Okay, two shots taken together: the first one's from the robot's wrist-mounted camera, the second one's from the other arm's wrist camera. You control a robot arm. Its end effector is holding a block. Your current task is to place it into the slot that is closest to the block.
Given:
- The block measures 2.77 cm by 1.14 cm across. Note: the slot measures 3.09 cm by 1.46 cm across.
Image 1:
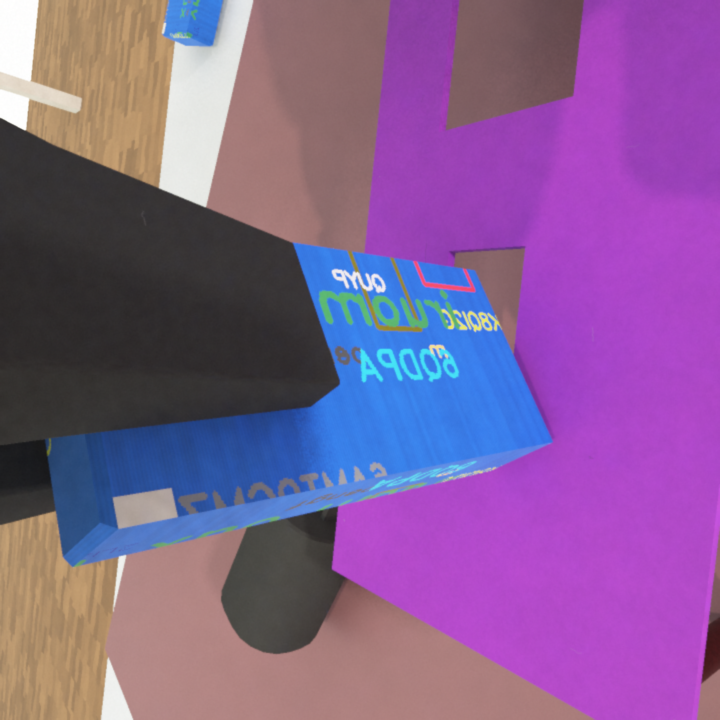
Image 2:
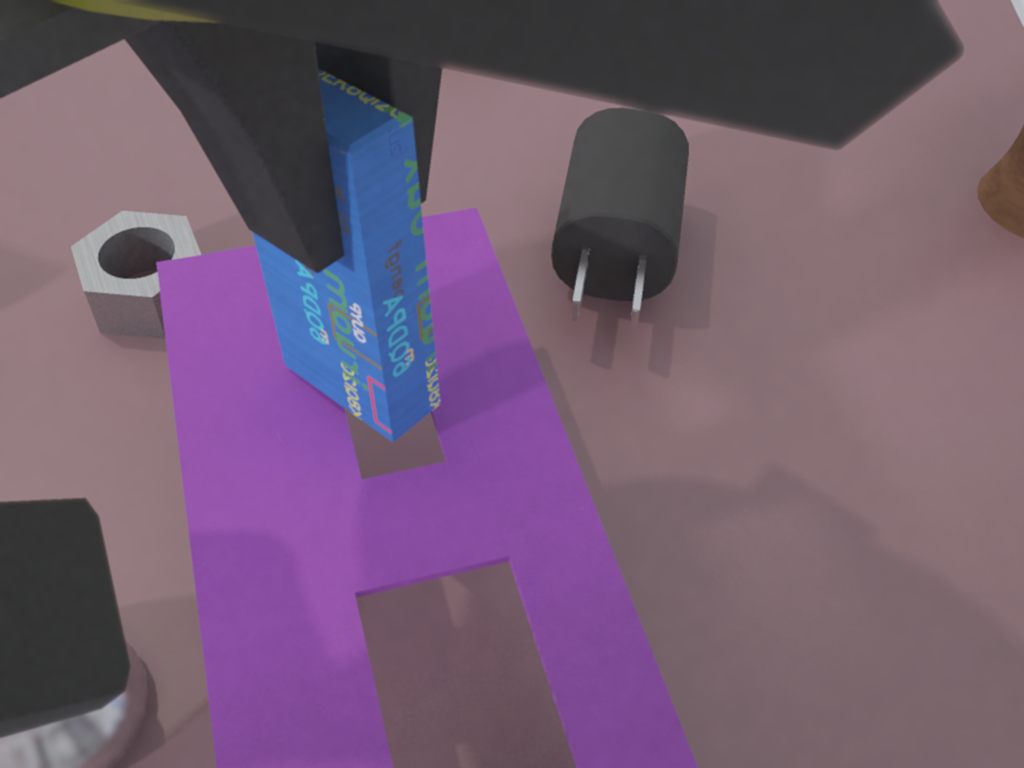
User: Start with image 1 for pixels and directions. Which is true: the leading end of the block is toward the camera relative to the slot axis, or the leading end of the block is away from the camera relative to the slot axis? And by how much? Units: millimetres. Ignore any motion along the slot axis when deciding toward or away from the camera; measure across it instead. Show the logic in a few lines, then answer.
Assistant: Image 1: tip at (486, 369), slot at (474, 347)
Image 2: tip at (361, 387), slot at (385, 400)
Let g be the gap along the axis, d the offset away from image 1's camera, and s the offset downward in image 1
s ≈ 3.1 mm
In image 1 it looks -2.1 mm out along the axis: 0.62 g + 0.79 d - 0.02 s = -2.1
In image 2 it looks -3.9 mm across the axis (right is positive): 0.99 d - 0.13 s = -3.9
Solving: g = 1.2 mm, d = -3.5 mm
Answer: toward, 3.5 mm

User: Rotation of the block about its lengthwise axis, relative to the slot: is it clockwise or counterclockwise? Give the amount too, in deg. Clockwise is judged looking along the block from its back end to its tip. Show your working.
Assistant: Across its tip, its midline runs from (453, 295) to (521, 450)
Matched to the slot, that would run from (491, 282) to (480, 454)
So it's rolled about 32° counterclockwise
Answer: counterclockwise, 32°

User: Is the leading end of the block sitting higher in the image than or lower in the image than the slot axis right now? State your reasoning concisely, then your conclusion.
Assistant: Tip at (486, 369), slot at (474, 347)
Gap along the axis ≈ 1.1 mm
Pushed straight in, it lands at (490, 369)
Its miss has a component of 20.4 px down in the image
Scale that way ≈ 6.52 px/mm
Offset = 20.4 / 6.52 = 3.1 mm
Answer: lower

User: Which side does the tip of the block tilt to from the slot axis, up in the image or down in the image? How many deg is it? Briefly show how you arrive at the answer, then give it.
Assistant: Tip at (486, 369)
20 mm back along its center line: (392, 372)
If it were straight, that would be at (390, 361)
The difference has a component of 10.6 px down in the image
At about 7.85 px/mm, that's 10.6 / 7.85 = 1.4 mm
Its back end leans asin(1.4 / 20) = 4° that way, so its tip points up in the image
Answer: up, 4°
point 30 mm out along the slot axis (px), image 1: (320, 329)
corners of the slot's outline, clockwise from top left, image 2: (329, 345), (407, 330), (447, 461), (361, 479)
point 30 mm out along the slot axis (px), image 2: (373, 279)
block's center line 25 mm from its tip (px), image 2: (343, 281)
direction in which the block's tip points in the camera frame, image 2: [0.02, 0.68, 0.73]
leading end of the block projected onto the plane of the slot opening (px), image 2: (362, 391)

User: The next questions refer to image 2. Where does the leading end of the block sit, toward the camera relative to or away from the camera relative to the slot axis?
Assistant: away

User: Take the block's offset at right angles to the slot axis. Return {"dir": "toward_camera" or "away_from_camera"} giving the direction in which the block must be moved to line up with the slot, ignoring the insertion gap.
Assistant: {"dir": "toward_camera"}

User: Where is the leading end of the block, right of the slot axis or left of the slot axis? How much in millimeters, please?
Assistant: left, 3.9 mm

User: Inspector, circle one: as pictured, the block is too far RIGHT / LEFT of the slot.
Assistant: Left
